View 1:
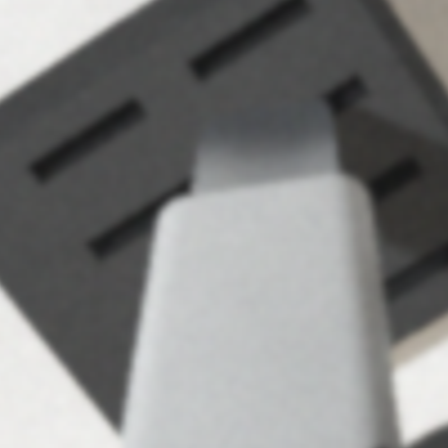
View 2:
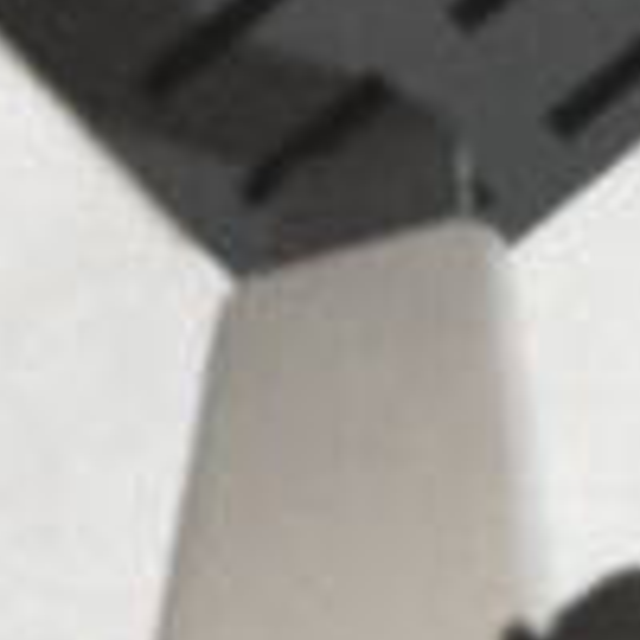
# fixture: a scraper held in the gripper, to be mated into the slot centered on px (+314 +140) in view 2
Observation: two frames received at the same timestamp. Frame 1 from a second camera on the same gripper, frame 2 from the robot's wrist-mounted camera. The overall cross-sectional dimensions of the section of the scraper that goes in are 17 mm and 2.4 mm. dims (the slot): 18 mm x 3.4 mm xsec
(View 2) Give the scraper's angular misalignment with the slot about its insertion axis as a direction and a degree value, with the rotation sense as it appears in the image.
clockwise 24 deg

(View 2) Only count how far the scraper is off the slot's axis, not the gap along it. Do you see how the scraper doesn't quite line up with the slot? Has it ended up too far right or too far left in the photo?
It's ended up too far right.

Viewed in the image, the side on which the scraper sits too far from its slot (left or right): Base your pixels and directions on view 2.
Right
